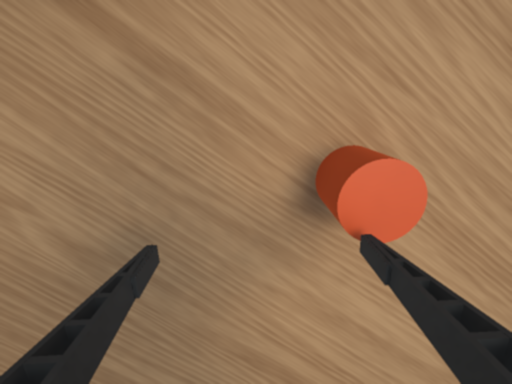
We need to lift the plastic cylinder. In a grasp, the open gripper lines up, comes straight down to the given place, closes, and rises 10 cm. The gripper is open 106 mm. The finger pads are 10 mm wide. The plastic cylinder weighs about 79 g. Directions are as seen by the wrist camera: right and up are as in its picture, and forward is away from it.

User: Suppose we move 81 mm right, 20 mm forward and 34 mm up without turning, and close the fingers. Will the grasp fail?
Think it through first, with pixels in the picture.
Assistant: Open fingertips: (306, 188) and (482, 179)
Their height above the table: 28 mm
Way in: clear.
The fingers overlap it by 21 mm from their tips.
Width at the pads: 47 mm
Once gripped, the pads press on it head-on.
Weight: about 79 g
Center of mass: (363, 189), 4 mm horizontally from the middle of where it's gripped
The pads can hold that.
Answer: No
